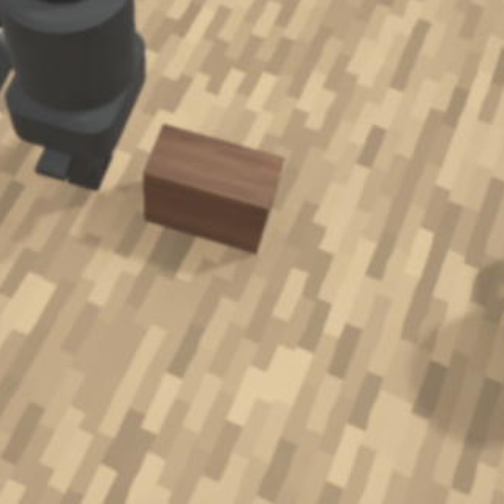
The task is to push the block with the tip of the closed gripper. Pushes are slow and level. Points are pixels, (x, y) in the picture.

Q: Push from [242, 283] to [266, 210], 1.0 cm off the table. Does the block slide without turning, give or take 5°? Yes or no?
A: No
